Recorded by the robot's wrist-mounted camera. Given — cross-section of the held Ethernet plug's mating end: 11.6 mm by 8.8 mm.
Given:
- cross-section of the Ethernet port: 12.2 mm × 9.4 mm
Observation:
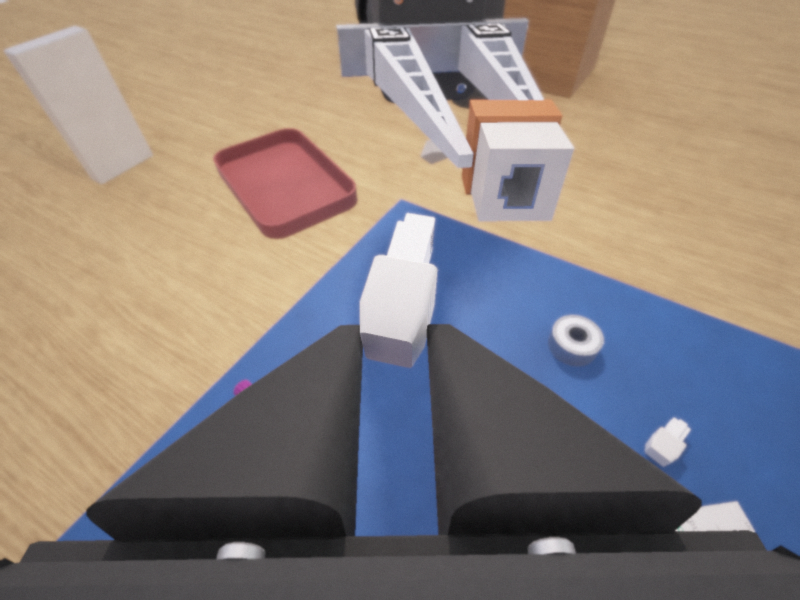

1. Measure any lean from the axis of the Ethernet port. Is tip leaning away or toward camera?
toward
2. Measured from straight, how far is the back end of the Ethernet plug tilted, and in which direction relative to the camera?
9°, away from the camera
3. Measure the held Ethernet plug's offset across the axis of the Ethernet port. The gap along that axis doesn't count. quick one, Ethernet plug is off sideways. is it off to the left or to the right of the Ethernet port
to the left
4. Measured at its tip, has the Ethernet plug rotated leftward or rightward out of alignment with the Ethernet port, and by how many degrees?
Rightward, 18°
